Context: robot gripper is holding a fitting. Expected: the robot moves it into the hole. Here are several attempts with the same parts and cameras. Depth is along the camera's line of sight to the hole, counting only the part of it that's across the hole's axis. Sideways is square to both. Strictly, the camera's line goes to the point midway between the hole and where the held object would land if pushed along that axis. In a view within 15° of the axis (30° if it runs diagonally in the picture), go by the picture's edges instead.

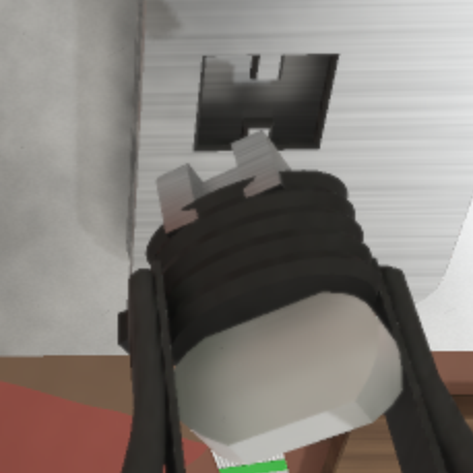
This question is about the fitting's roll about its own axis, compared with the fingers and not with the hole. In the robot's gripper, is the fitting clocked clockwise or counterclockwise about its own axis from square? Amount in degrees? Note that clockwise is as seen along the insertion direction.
31 degrees counterclockwise

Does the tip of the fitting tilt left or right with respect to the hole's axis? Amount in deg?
3 degrees left

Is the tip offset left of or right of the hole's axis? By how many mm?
7 mm left

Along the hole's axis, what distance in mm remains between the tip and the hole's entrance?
19 mm

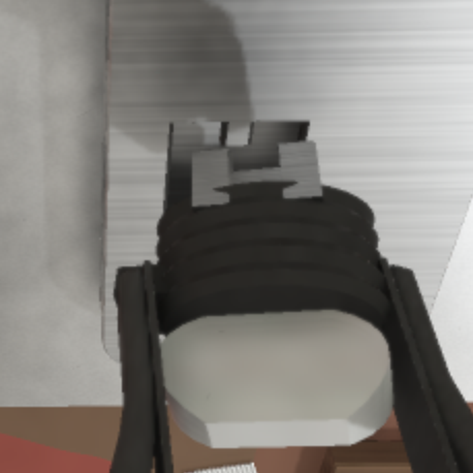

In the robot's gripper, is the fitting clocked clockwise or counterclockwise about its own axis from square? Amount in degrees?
13 degrees counterclockwise

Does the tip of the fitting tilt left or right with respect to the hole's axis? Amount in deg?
6 degrees right

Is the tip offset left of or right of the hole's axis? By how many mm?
4 mm right

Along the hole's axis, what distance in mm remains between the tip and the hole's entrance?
9 mm

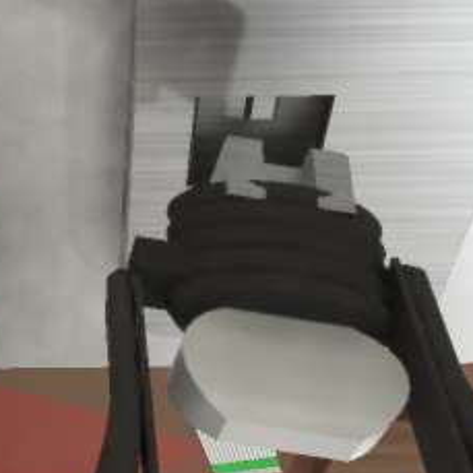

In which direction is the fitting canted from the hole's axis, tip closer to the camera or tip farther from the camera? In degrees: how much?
0 degrees

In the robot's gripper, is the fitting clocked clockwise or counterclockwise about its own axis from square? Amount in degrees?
8 degrees clockwise

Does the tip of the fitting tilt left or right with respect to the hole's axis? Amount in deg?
7 degrees right

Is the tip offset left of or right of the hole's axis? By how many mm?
1 mm right

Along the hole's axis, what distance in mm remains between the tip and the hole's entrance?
12 mm

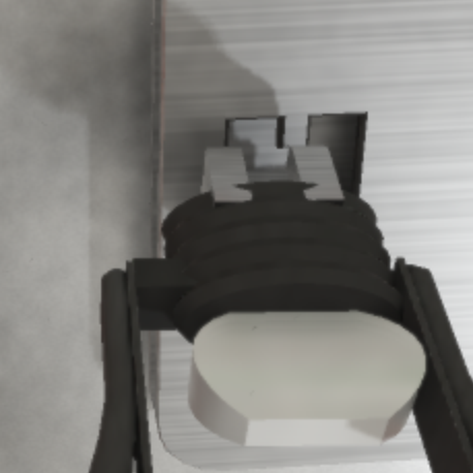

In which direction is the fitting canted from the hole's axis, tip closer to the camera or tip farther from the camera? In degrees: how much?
13 degrees closer

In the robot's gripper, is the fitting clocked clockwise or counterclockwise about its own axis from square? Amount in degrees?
0 degrees

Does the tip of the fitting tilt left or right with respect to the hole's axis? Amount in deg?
10 degrees right

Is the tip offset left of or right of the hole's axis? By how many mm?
5 mm left

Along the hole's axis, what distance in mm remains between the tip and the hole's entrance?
3 mm

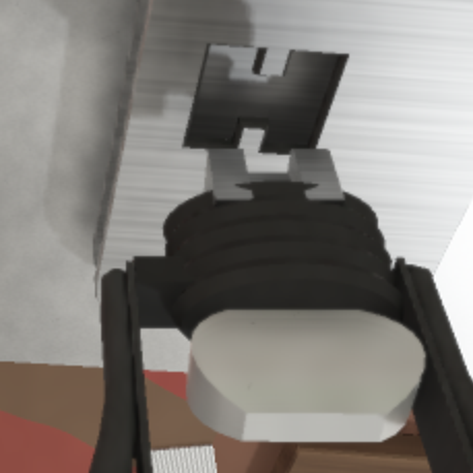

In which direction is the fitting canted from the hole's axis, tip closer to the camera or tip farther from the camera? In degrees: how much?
2 degrees farther

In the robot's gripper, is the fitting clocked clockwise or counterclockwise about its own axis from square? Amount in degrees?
0 degrees

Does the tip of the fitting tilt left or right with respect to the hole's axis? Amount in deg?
0 degrees

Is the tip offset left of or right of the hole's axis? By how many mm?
3 mm left

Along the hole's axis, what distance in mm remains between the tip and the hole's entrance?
12 mm

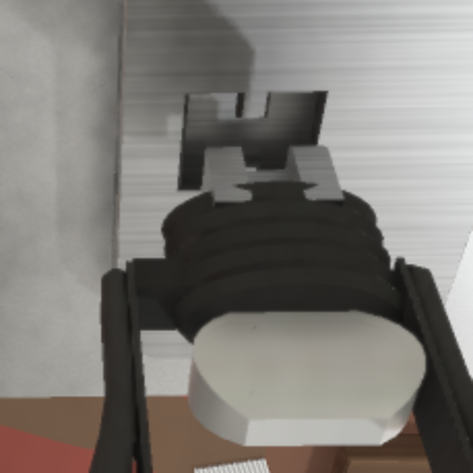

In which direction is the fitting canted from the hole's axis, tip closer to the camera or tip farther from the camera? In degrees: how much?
0 degrees

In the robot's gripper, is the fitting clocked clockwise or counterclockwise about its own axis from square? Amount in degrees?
0 degrees

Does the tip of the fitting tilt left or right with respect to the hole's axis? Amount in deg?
0 degrees

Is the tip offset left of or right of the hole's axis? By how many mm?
0 mm

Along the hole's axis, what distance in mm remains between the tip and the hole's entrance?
10 mm

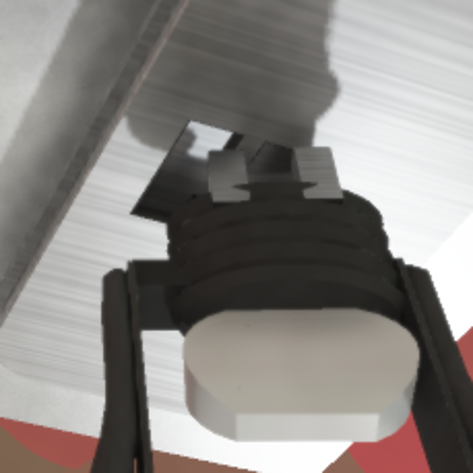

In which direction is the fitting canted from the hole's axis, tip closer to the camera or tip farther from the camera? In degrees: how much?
2 degrees farther

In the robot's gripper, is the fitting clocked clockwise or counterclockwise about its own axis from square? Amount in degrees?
5 degrees counterclockwise

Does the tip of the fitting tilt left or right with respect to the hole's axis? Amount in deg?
3 degrees right

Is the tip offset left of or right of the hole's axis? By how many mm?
7 mm right

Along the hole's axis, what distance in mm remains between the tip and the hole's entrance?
2 mm

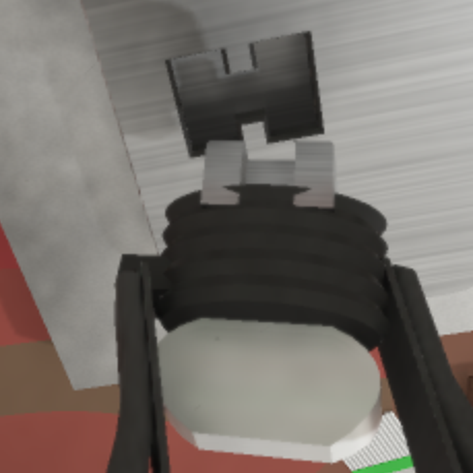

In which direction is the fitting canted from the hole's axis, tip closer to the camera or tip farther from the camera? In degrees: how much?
8 degrees closer

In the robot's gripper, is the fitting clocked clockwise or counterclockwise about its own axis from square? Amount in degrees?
14 degrees counterclockwise

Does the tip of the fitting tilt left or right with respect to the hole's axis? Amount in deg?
14 degrees right

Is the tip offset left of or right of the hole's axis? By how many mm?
1 mm right

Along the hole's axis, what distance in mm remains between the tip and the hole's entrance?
11 mm
